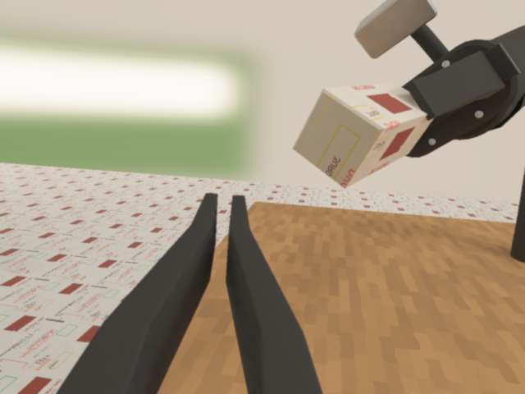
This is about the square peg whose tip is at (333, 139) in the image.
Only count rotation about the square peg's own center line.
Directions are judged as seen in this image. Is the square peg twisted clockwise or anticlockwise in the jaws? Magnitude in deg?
Anticlockwise, 24 deg
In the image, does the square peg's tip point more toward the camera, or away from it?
Toward
